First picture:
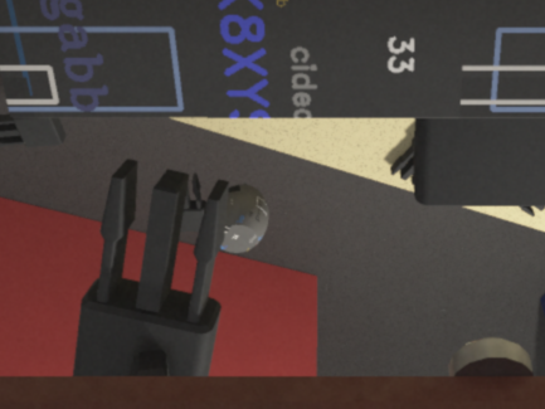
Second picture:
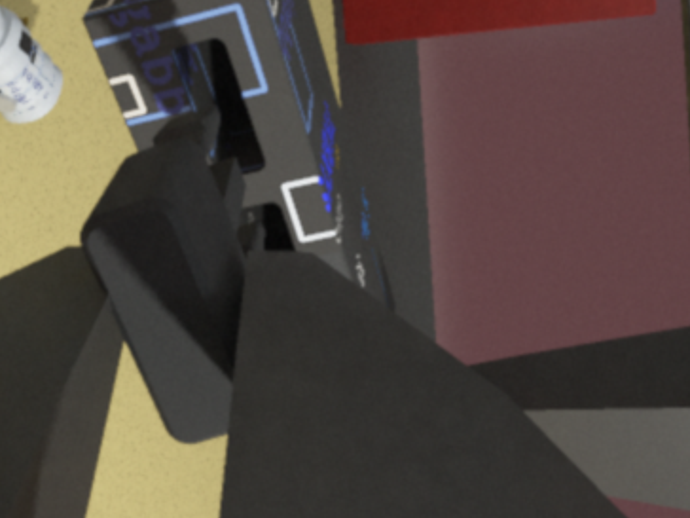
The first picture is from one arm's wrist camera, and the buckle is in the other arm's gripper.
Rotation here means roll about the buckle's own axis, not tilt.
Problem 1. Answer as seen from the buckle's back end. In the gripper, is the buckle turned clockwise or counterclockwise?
counterclockwise

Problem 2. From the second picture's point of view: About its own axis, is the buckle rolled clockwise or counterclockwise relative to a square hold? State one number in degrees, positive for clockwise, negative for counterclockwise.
-21.1

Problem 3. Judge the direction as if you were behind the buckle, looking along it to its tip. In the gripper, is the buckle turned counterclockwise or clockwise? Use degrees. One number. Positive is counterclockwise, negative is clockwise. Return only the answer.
21.1
